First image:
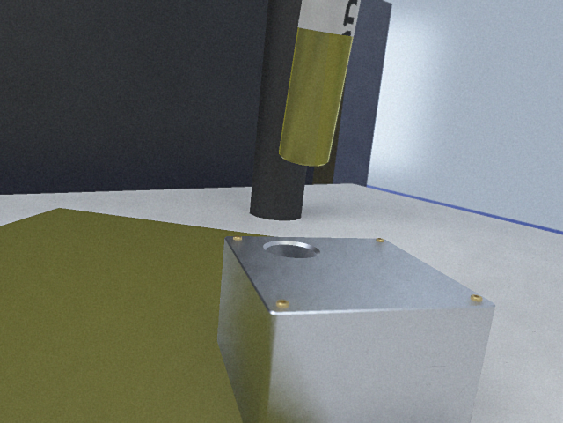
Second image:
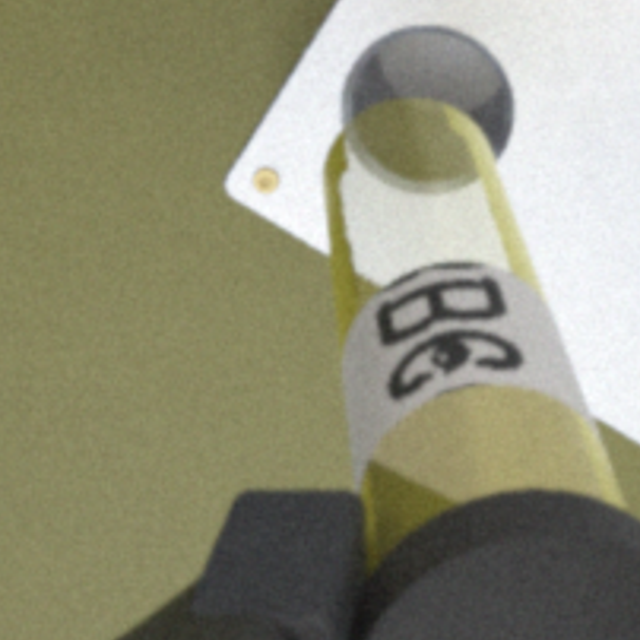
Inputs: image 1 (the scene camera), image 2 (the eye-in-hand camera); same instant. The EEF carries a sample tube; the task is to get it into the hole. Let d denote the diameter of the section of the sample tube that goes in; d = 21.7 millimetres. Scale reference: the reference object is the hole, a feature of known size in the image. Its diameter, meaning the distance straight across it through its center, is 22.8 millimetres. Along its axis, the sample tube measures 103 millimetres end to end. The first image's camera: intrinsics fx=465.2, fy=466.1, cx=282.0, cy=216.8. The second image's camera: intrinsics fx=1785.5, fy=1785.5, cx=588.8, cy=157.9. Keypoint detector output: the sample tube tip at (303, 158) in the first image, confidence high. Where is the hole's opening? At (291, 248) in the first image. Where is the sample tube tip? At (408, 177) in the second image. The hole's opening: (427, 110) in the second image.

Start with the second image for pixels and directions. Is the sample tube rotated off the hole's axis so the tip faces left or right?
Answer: left
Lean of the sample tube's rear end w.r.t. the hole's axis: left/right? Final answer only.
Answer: right
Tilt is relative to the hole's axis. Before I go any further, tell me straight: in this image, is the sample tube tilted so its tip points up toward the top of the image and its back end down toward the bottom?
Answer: Yes
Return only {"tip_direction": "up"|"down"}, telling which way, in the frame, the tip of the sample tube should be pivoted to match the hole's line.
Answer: {"tip_direction": "down"}
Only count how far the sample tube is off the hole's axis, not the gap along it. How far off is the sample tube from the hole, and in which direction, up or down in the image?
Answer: 0.9 mm up
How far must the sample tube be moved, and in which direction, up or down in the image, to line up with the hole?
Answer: 0.9 mm down
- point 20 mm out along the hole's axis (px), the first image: (296, 205)
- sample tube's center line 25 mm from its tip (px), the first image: (313, 99)
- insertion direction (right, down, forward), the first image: [-0.10, 0.97, 0.22]
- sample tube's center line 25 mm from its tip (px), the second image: (428, 257)
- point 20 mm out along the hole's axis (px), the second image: (417, 144)
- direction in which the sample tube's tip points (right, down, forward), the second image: [-0.18, -0.35, 0.92]
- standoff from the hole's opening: 40.5 mm
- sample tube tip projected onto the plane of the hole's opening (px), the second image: (429, 105)
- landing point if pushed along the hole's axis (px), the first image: (293, 248)
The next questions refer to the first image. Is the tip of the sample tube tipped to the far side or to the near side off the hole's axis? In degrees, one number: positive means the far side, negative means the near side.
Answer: +10.3
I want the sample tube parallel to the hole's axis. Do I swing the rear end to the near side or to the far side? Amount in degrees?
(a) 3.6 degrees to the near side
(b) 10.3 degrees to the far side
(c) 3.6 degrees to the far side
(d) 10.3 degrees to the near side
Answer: b
